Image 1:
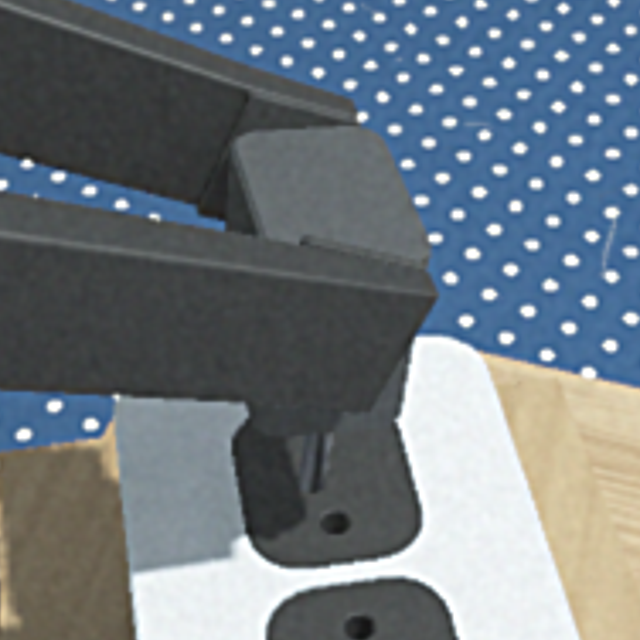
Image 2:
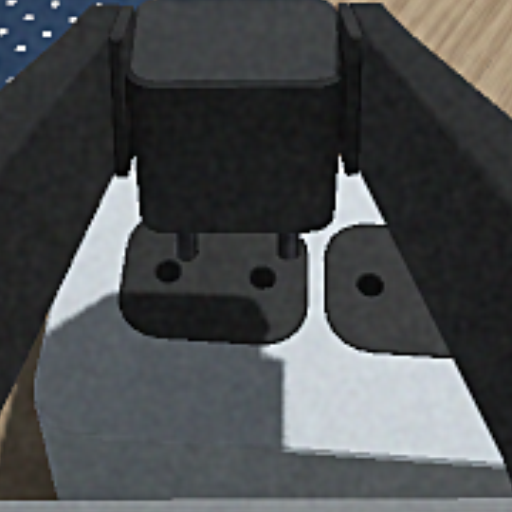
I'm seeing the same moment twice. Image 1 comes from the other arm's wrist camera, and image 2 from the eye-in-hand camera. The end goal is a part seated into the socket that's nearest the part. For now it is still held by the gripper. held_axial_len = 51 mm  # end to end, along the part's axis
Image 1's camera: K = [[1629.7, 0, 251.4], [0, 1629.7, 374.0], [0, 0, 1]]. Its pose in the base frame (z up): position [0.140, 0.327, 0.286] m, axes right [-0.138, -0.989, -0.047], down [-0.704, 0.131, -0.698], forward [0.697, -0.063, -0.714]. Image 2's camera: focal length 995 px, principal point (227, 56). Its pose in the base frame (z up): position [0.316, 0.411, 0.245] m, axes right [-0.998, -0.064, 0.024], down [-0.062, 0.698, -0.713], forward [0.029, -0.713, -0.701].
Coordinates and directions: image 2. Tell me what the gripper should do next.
Tilt the part's top 2.3 deg to the right and 6.9 deg toward the viewer, pivoting on its tip. Twist it 3.5 deg clockwise, as seen from its top. Shift the part 0.42 cm to the left and 0.51 cm away from the viewer. Then guide it straight in.
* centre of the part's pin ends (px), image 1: (298, 443)
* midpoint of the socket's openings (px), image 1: (325, 479)
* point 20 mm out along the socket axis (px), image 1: (323, 399)
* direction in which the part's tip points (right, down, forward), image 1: [-0.07, 0.74, 0.67]
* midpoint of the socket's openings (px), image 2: (215, 274)
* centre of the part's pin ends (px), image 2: (237, 253)
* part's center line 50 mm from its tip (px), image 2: (235, 39)
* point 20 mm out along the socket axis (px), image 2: (216, 214)
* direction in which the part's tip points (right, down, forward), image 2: [0.01, 0.79, 0.61]
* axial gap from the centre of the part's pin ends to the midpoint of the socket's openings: 1.50 cm
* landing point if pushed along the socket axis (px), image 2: (235, 297)
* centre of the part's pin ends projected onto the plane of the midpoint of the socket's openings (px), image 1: (300, 502)
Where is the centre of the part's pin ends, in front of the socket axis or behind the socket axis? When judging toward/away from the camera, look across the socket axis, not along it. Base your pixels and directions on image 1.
in front
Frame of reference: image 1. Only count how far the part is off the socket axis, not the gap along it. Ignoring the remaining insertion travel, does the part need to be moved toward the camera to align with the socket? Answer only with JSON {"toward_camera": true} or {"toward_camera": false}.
{"toward_camera": false}
